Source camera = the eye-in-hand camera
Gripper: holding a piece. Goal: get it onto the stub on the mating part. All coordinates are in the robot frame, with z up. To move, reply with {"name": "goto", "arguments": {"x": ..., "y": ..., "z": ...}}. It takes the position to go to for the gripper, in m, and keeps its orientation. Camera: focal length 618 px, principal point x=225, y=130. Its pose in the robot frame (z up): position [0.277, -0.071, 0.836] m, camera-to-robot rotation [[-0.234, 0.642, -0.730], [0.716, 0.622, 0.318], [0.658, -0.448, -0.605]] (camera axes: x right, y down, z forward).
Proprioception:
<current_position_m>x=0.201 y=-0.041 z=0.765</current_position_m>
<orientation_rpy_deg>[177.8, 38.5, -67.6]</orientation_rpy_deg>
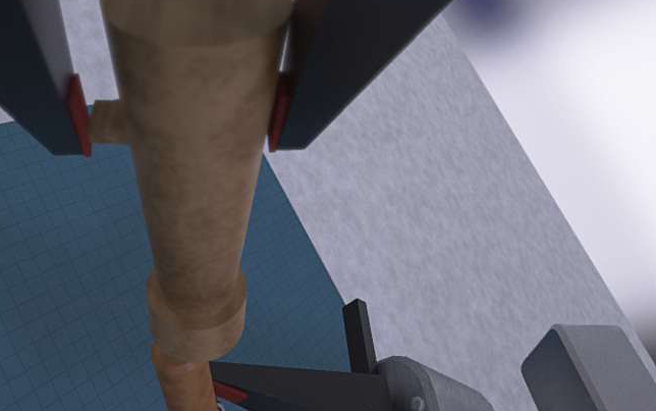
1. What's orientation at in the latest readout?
[177.8, 38.5, -67.6]
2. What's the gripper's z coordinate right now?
0.765
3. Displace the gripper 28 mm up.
{"name": "goto", "arguments": {"x": 0.201, "y": -0.041, "z": 0.793}}
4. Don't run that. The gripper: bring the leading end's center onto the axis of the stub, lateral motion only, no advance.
{"name": "goto", "arguments": {"x": 0.200, "y": -0.046, "z": 0.760}}
